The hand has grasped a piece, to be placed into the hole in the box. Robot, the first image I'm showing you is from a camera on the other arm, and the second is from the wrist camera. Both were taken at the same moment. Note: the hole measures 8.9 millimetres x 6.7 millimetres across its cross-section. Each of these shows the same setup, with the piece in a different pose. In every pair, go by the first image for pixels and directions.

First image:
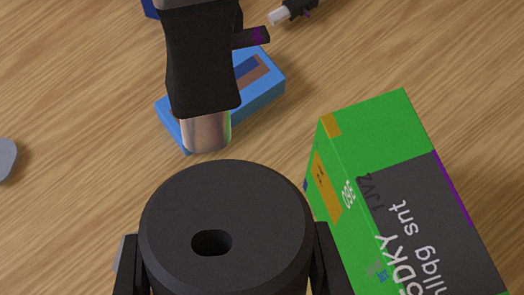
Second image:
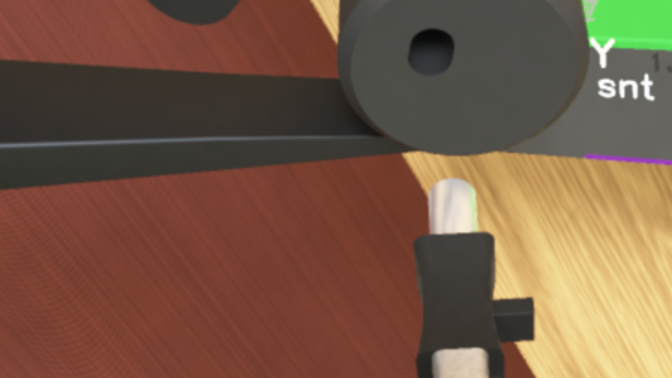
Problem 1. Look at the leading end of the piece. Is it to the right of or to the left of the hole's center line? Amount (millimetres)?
right, 1.2 mm
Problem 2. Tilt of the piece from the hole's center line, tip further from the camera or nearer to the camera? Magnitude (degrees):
0°
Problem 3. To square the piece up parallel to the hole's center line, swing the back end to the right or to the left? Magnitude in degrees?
0°

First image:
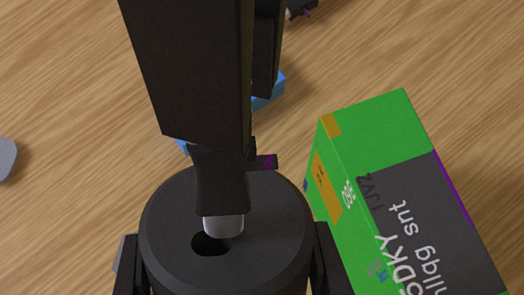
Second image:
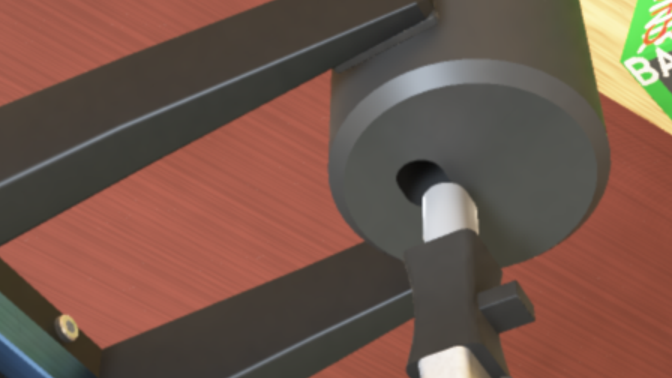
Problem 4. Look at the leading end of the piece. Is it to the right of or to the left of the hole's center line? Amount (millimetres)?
right, 2.9 mm
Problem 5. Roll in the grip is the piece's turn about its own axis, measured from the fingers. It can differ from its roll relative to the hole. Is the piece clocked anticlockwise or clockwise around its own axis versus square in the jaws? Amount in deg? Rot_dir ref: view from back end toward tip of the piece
anticlockwise, 23°
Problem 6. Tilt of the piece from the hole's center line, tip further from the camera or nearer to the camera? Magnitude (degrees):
0°
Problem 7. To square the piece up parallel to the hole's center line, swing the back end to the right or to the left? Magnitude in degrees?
left, 1°

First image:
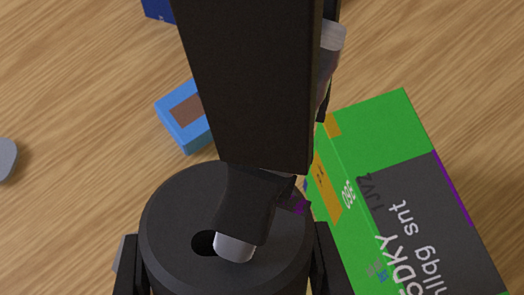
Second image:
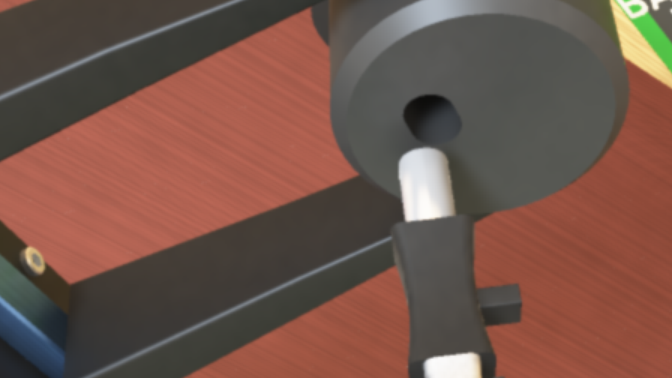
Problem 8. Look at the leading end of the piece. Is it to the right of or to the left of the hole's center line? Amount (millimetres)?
right, 4.4 mm
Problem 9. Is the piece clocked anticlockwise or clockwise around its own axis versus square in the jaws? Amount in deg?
clockwise, 1°
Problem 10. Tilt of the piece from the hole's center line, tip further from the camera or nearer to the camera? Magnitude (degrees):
further, 1°
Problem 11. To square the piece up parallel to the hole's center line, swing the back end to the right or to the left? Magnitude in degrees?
left, 12°

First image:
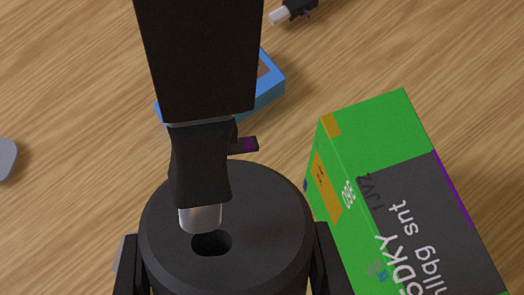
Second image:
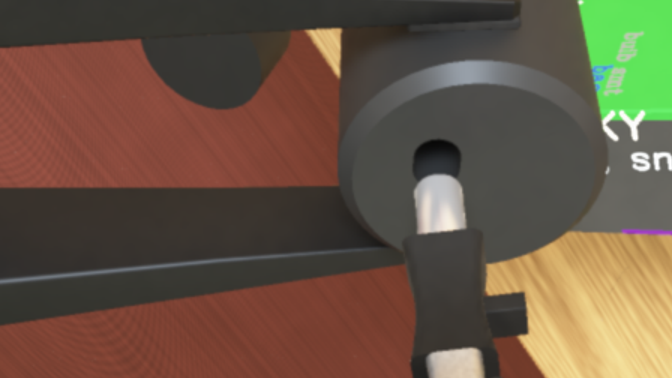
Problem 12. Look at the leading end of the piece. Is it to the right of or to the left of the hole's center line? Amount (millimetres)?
left, 1.8 mm
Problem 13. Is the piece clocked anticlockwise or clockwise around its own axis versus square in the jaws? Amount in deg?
anticlockwise, 3°
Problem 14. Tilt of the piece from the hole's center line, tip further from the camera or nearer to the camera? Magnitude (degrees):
nearer, 2°
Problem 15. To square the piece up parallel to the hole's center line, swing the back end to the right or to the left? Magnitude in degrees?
left, 4°

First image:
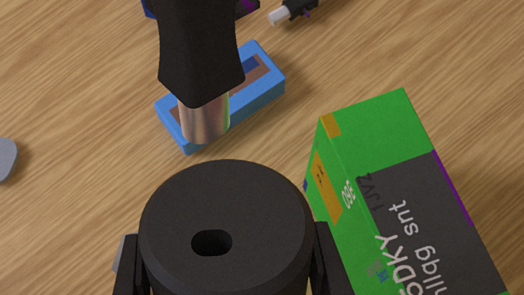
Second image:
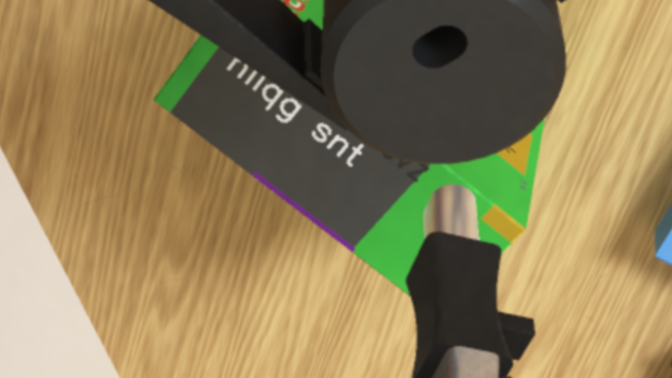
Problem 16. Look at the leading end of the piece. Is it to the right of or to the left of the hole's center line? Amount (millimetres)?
right, 1.2 mm
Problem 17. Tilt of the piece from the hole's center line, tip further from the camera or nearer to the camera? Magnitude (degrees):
0°
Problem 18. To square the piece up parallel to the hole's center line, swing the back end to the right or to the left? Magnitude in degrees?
0°
